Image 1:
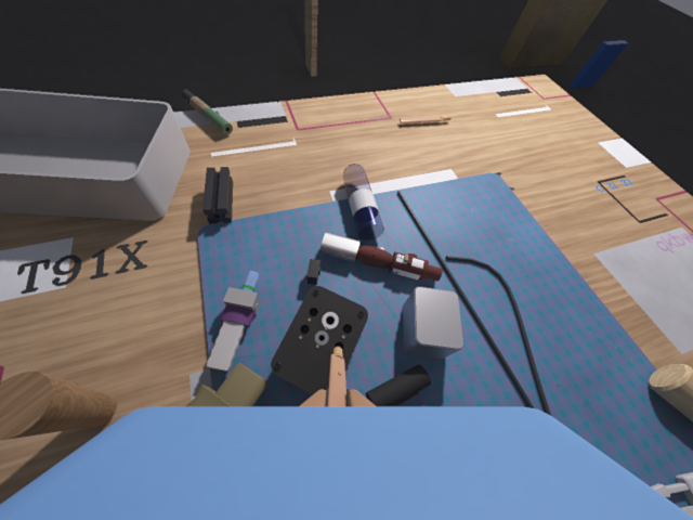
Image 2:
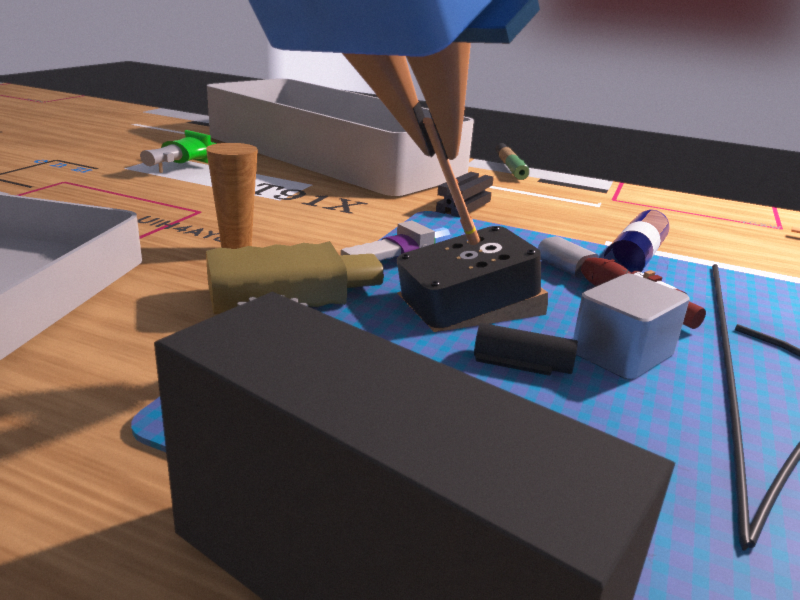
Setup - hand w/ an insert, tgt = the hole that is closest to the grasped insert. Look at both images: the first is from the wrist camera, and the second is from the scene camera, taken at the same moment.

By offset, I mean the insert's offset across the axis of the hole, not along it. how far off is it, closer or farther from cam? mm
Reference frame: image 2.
closer, 2.3 mm
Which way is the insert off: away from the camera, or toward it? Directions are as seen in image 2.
toward
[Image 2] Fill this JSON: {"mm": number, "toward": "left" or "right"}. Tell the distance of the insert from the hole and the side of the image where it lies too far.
{"mm": 2.7, "toward": "left"}
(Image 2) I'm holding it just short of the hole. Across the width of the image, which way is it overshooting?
To the left.
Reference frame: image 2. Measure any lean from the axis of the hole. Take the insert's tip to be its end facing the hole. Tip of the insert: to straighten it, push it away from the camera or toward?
Toward
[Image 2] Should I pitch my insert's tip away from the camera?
No.
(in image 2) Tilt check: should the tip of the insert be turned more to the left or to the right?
left
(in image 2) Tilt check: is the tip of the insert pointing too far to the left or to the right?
right
